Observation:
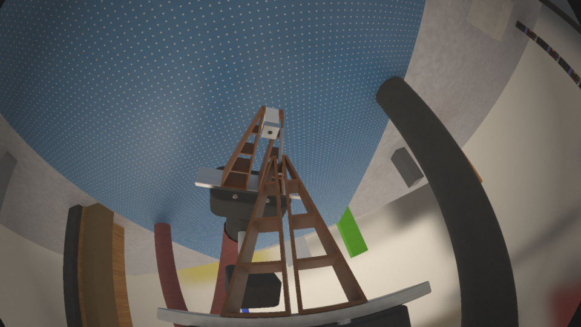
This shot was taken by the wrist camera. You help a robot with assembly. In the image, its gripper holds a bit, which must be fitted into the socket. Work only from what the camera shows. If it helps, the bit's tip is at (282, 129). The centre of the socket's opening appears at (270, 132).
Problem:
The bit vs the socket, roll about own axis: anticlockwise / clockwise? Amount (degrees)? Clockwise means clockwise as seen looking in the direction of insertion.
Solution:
Hard to tell from this view: somewhere between 30° clockwise and 43° anticlockwise. I'd look again from closer, or from another side.
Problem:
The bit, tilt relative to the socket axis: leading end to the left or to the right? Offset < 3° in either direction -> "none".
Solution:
Right
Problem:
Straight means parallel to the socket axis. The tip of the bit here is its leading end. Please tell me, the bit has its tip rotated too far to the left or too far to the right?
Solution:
Too far to the right.
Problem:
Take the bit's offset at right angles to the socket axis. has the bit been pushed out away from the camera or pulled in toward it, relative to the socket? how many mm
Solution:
pulled in toward the camera, 4 mm
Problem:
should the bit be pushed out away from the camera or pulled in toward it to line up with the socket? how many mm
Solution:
pushed out away from the camera, 4 mm
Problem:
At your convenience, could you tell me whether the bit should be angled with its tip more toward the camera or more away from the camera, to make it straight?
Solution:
Away
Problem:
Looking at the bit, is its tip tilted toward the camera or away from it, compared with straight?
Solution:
toward
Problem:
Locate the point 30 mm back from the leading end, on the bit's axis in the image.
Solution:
(280, 164)
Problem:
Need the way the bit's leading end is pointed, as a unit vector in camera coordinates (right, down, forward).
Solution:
[0.03, -0.84, 0.55]
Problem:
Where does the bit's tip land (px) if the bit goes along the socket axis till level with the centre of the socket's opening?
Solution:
(282, 128)
